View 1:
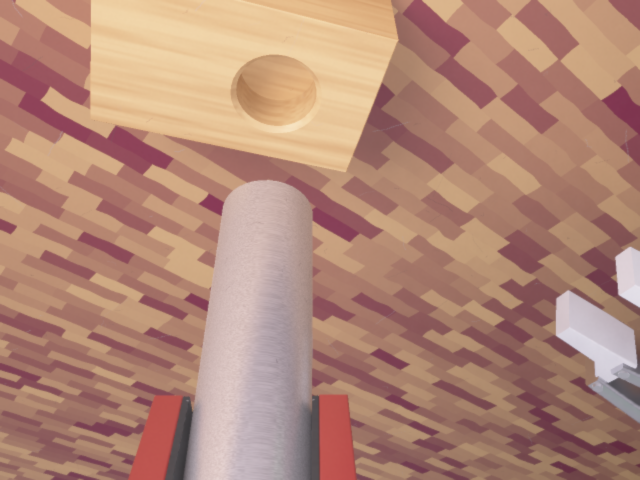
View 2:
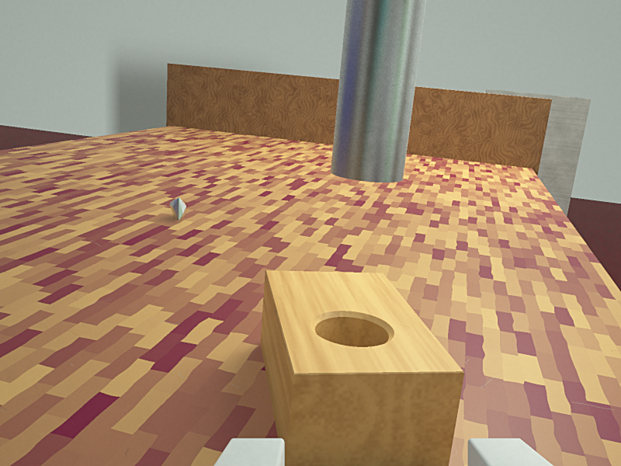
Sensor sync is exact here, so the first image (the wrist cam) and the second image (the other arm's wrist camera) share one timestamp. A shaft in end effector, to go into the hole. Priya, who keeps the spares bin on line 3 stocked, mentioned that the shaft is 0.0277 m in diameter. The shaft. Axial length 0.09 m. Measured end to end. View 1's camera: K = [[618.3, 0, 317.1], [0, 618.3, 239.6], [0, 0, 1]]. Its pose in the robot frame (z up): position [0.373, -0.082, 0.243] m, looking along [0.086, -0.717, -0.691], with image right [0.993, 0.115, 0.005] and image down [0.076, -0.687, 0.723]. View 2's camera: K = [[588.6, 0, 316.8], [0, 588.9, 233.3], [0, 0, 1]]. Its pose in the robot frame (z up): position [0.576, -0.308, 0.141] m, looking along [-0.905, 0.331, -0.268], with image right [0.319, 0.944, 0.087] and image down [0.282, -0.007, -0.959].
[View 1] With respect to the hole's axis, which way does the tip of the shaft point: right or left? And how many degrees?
0°
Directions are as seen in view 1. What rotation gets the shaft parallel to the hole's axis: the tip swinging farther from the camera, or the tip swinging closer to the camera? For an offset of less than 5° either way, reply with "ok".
ok
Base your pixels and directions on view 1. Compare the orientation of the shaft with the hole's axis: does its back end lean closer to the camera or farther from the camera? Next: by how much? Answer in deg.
0°
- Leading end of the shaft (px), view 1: (267, 214)
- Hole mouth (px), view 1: (276, 95)
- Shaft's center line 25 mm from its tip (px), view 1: (263, 275)
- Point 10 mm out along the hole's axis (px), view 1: (275, 111)
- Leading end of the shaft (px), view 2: (366, 175)
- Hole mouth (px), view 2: (352, 327)
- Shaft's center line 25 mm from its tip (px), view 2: (374, 108)
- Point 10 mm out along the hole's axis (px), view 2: (354, 305)
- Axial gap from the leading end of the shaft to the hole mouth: 63 mm
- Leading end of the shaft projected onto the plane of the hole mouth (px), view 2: (349, 327)
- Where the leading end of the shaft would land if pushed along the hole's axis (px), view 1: (276, 98)
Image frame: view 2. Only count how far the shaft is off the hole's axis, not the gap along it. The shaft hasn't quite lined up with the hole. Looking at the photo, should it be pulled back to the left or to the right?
It should be pulled back to the right.
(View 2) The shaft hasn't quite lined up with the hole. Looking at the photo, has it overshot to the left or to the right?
It has overshot to the left.
